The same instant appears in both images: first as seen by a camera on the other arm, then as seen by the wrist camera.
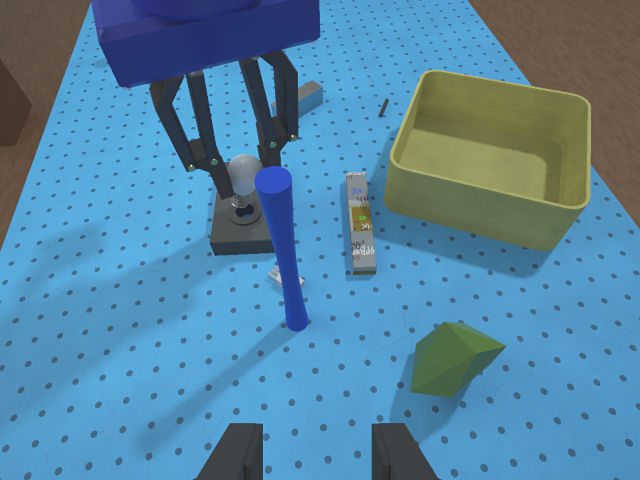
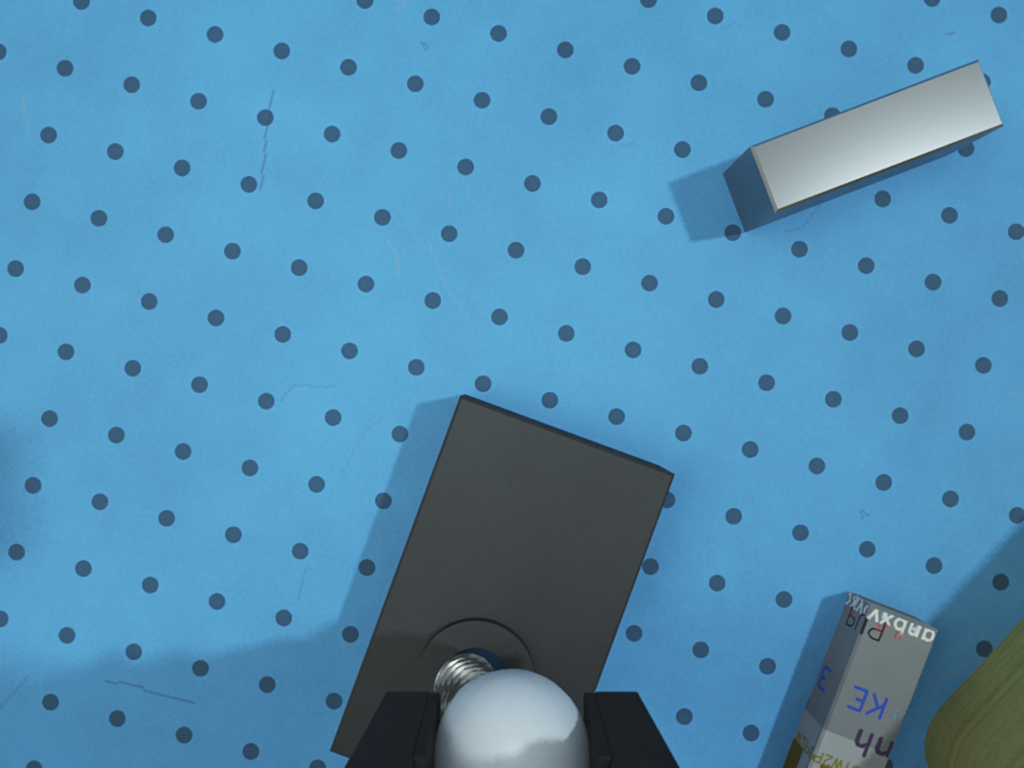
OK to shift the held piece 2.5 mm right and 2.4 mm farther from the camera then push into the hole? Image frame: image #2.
No. Tilt the held piece's rear end 20° left and 4° farther from the camera, pivoting on its leading end. Then make that move, and guide it straight in.
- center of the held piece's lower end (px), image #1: (239, 202)
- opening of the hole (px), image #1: (244, 210)
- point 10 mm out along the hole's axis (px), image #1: (242, 202)
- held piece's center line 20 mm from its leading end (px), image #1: (243, 183)
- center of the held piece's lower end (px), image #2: (463, 683)
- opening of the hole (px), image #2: (475, 680)
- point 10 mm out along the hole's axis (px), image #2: (472, 700)
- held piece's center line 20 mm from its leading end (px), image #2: (492, 725)
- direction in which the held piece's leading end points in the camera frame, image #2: [-0.34, 0.01, 0.94]
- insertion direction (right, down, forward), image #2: [0.00, 0.00, 1.00]
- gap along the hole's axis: 8.1 mm
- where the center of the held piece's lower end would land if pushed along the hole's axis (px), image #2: (466, 668)
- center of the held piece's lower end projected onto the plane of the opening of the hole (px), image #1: (241, 209)
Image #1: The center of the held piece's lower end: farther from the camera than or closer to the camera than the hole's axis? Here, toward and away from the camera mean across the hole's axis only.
farther
